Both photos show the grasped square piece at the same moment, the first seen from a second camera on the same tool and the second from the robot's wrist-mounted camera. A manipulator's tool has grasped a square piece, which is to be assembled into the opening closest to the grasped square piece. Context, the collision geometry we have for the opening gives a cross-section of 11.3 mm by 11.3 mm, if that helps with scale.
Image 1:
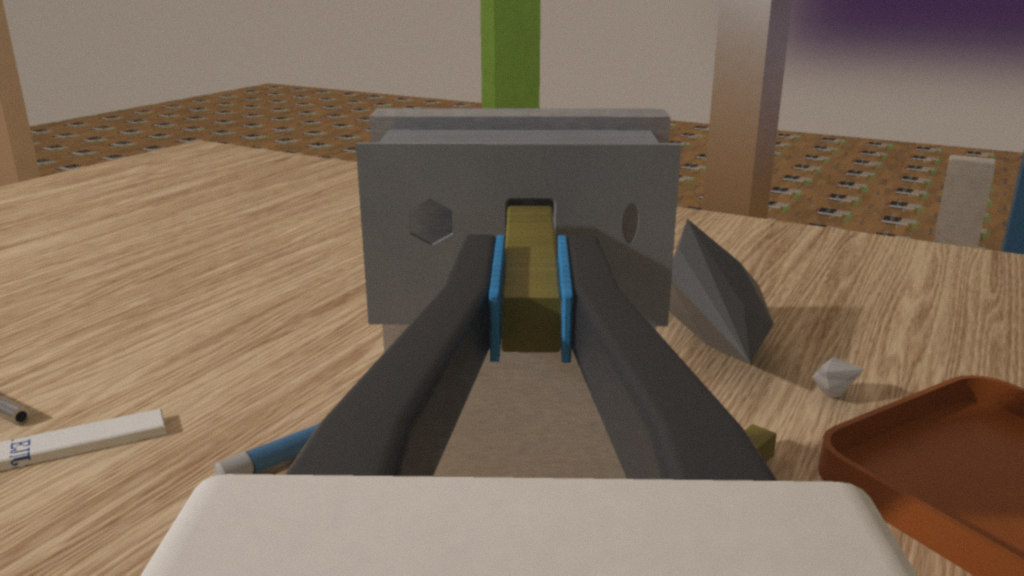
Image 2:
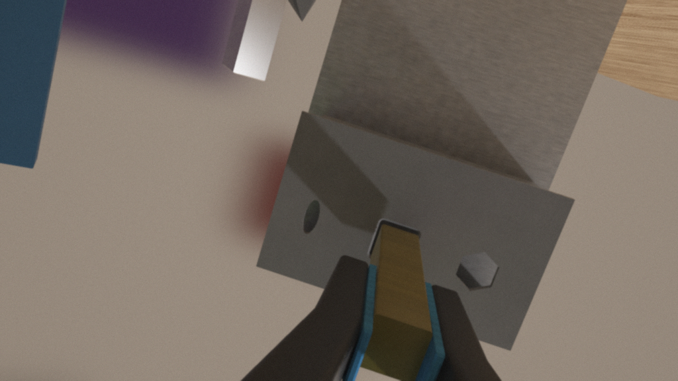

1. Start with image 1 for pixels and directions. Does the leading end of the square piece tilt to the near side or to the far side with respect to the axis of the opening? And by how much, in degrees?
0 degrees
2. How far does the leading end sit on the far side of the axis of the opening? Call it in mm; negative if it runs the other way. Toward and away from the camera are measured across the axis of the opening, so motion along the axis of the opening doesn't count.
0.2
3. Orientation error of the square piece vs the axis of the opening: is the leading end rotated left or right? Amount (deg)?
0 degrees
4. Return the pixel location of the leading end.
(529, 227)
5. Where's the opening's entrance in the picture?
(530, 222)
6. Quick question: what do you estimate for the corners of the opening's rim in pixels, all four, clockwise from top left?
(507, 200), (554, 200), (553, 245), (507, 244)
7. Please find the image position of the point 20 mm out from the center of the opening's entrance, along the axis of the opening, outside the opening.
(530, 249)
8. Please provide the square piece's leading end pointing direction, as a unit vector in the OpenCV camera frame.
[0.01, -0.37, 0.93]
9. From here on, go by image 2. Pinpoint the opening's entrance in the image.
(393, 244)
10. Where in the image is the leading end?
(394, 247)
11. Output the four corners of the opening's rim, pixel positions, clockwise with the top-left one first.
(380, 219), (420, 232), (406, 268), (368, 256)
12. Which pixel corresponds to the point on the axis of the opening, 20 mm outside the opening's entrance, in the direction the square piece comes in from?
(394, 269)
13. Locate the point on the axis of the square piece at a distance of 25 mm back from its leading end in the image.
(394, 281)
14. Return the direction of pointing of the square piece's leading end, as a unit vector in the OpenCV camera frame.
[0.10, -0.21, 0.97]
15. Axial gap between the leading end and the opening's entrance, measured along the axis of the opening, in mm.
3.2 mm
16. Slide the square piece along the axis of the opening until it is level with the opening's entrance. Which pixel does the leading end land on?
(394, 243)
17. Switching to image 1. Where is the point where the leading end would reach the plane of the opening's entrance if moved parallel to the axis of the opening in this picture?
(529, 223)
